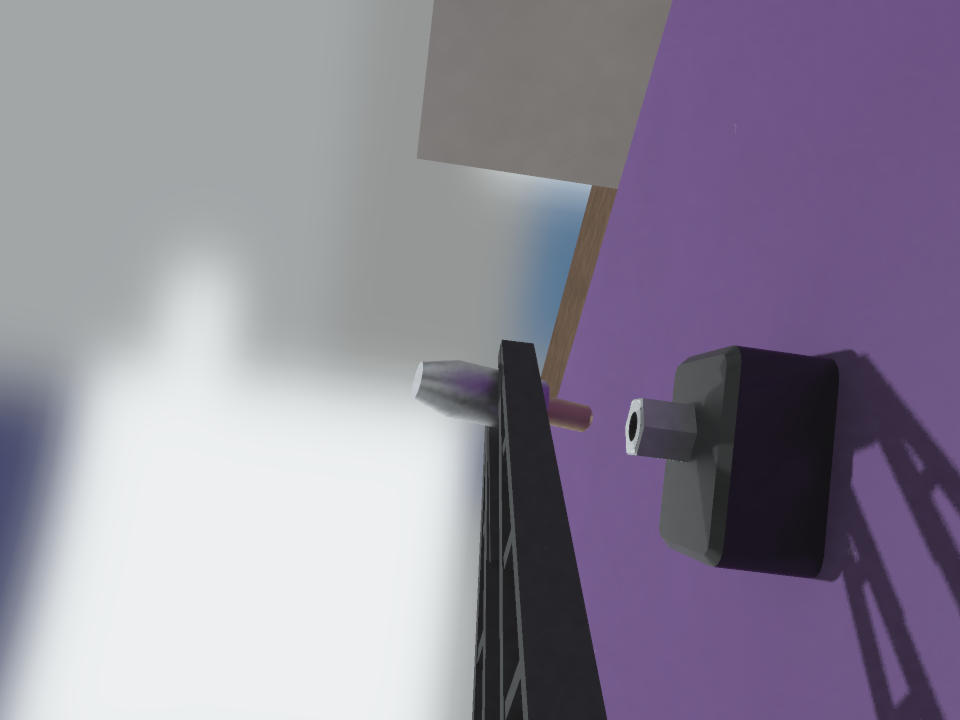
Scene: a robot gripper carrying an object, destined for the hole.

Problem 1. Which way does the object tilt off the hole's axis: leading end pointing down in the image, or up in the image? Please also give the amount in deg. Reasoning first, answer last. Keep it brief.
Leading end at [588, 419]
30 mm back along its center line: [447, 387]
If it were straight, that would be at [441, 400]
The difference has a component of 13.7 px up in the image
At about 5.11 px/mm, that's 13.7 / 5.11 = 2.7 mm
Its back end leans asin(2.7 / 30) = 5° that way, so its leading end points down in the image
=> down, 5°

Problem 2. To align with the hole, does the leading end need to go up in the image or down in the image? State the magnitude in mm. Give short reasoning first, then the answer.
Leading end at [588, 419], hole at [633, 426]
Gap along the axis ≈ 9.1 mm
Pushed straight in, it lands at [632, 425]
Its miss has a component of 0.9 px up in the image
Scale that way ≈ 4.95 px/mm
Offset = 0.9 / 4.95 = 0.2 mm
=> down, 0.2 mm

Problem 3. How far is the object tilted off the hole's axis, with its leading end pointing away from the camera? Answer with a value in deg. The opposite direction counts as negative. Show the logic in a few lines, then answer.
If it were straight, the object would be seen about 78° from end-on
It's seen about 67° from end-on
Its back end leans 78 - 67 = 11° towards the camera, so its leading end points away from the camera
=> 11
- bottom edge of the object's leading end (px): [586, 429]
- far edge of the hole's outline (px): [629, 425]
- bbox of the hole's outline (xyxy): [628, 411, 637, 441]
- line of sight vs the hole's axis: 75°
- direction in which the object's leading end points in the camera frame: [0.94, 0.23, 0.25]
